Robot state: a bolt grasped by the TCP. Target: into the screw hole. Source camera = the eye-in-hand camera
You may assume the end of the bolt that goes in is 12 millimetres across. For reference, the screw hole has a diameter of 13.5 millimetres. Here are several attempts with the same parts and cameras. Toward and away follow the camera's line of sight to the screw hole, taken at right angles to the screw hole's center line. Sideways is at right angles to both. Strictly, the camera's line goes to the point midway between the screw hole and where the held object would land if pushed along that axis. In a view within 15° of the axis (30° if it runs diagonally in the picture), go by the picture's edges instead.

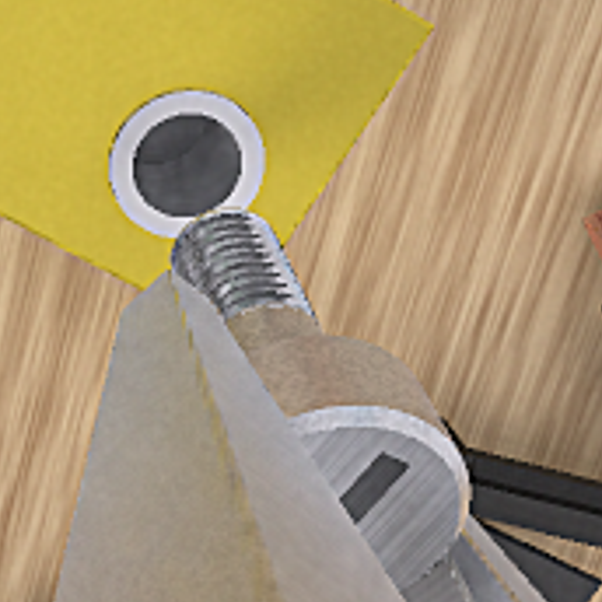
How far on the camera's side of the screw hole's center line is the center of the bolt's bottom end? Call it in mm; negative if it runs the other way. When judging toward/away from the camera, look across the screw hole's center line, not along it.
-1.9
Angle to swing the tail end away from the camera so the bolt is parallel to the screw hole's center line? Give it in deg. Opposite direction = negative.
-10
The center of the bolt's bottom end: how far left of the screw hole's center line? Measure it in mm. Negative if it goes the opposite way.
1.6

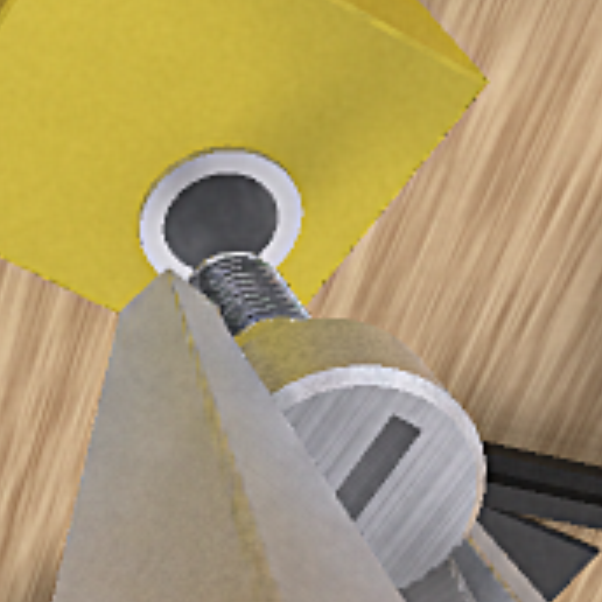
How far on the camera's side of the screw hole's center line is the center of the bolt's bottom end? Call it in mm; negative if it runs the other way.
-1.0
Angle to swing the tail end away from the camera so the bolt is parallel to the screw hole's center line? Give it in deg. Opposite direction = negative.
10
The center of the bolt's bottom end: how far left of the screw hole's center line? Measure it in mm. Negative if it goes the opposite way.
2.1

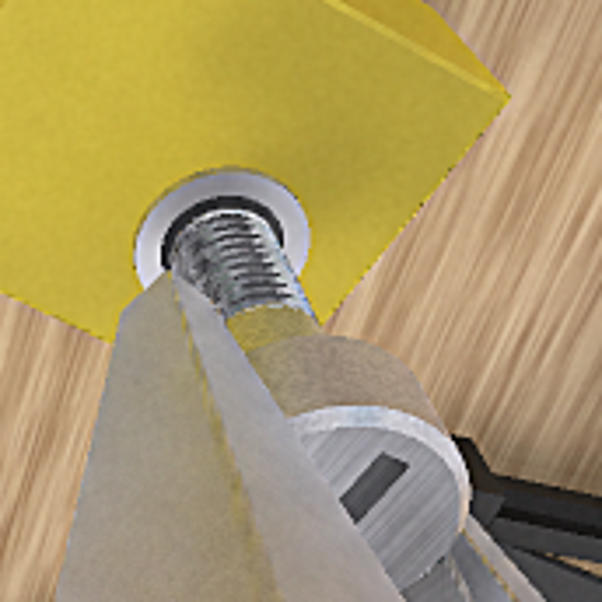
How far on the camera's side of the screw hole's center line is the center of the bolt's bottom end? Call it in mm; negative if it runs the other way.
0.0
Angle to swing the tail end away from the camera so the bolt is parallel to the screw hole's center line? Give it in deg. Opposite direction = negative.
0
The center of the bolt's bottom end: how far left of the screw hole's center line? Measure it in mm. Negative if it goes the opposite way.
0.0

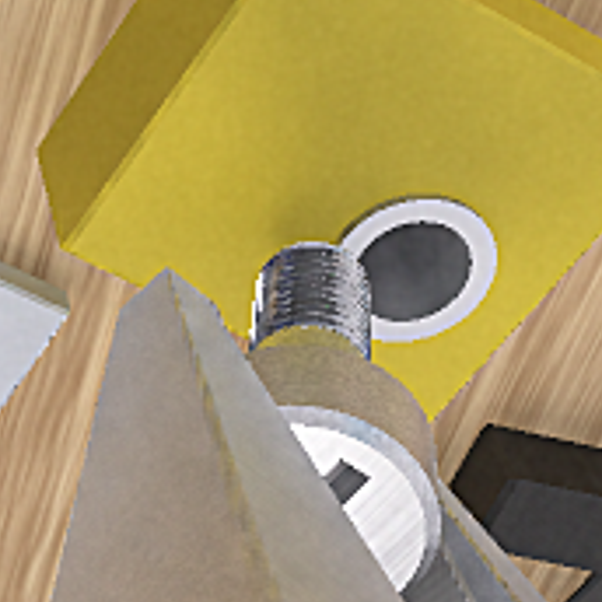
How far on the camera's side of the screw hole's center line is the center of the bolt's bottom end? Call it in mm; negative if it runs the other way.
9.1
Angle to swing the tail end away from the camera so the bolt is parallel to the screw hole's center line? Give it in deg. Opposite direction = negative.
12
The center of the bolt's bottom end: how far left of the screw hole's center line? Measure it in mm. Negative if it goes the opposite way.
10.0

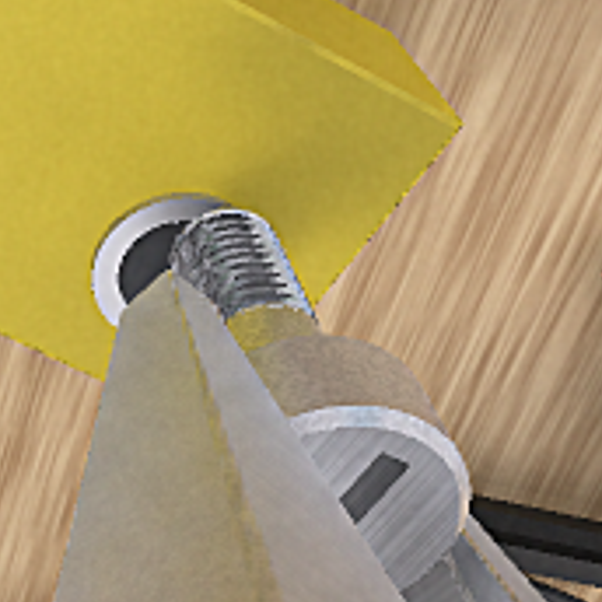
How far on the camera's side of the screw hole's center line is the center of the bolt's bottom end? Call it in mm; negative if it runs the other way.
1.0
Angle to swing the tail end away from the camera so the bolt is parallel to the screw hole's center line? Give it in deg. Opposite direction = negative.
0
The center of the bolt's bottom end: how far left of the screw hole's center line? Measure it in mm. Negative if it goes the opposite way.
-5.3

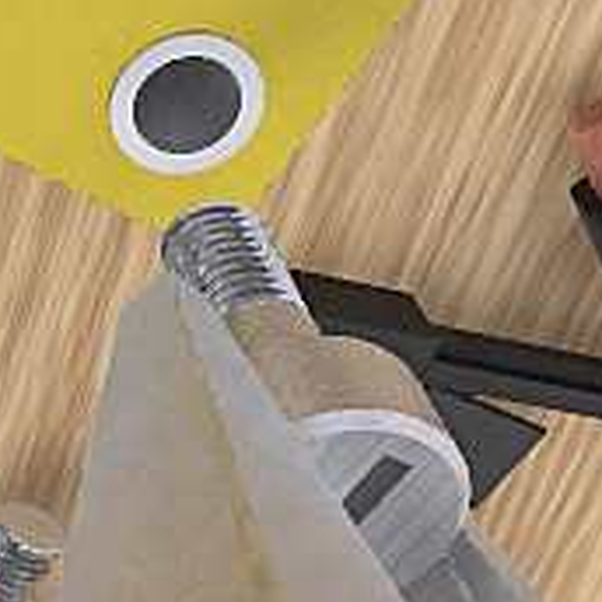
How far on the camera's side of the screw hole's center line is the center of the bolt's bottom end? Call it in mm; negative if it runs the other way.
-1.3
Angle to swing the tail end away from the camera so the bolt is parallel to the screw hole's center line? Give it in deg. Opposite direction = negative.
0
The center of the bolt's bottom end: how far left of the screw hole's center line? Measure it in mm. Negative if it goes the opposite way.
4.1

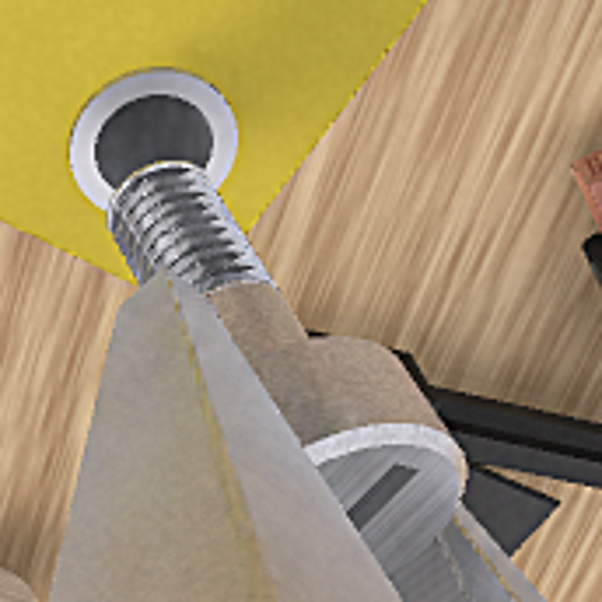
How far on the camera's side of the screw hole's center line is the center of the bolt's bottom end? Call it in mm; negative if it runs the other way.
1.0
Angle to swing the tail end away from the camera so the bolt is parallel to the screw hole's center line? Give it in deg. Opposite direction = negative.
-14
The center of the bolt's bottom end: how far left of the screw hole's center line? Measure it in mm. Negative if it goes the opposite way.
1.7

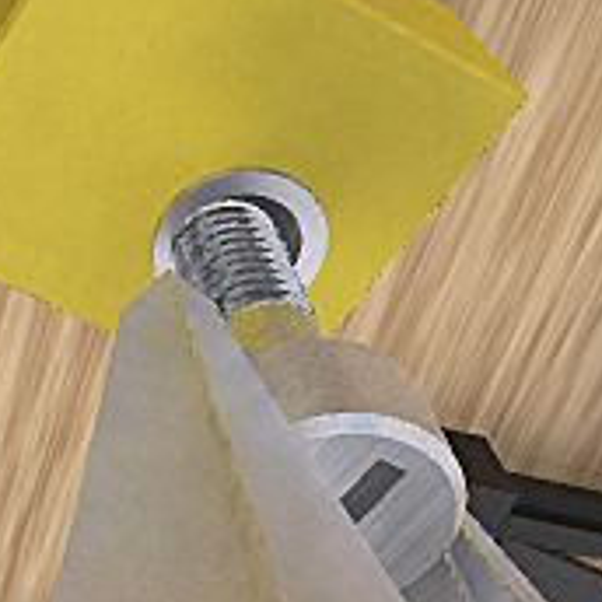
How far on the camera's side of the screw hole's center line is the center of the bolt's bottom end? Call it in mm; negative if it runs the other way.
2.4
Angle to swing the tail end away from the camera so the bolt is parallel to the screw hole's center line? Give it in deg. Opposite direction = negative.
-2
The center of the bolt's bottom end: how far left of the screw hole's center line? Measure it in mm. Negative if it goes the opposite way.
1.5
